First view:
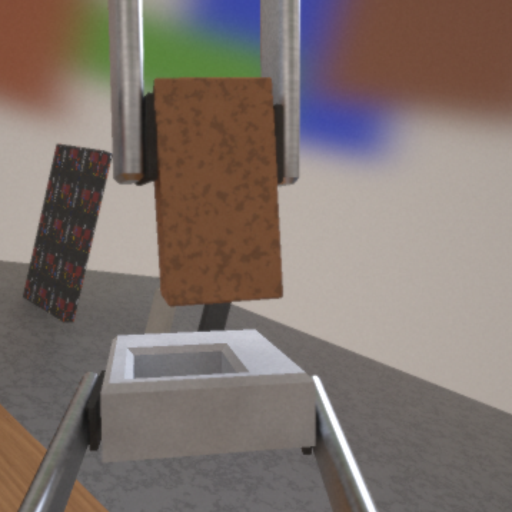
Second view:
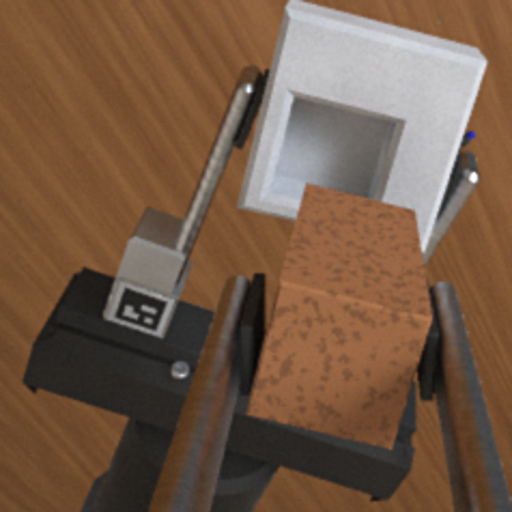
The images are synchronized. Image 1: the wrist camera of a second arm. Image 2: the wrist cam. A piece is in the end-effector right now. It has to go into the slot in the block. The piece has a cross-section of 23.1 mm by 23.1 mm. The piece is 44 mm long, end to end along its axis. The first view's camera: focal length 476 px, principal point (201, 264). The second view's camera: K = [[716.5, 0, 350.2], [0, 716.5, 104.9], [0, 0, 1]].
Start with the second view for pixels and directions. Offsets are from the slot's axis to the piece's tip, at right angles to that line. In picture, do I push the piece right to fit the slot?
No

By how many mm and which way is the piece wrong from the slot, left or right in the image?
4 mm right

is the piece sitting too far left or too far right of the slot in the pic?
too far right

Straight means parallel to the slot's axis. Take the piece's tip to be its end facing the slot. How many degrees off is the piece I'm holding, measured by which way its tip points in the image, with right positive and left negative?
1.6°

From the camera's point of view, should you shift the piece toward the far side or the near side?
The near side

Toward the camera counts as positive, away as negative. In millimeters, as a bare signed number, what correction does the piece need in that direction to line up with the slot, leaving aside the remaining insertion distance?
13

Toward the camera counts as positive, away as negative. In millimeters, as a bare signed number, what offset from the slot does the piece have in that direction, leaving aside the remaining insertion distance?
-13

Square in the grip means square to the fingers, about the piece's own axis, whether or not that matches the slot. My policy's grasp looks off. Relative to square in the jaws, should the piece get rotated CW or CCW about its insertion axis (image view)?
CCW

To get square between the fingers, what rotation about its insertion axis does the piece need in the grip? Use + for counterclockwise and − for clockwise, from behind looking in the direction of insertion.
12.3°

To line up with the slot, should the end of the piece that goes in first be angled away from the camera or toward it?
toward

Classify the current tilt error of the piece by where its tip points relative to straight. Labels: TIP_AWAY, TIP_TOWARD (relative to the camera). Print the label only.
TIP_AWAY
